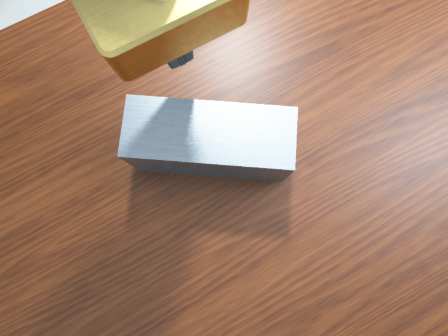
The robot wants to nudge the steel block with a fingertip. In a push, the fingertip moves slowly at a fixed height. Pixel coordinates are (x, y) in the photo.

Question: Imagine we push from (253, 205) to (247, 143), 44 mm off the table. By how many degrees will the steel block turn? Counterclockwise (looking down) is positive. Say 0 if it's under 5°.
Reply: 26
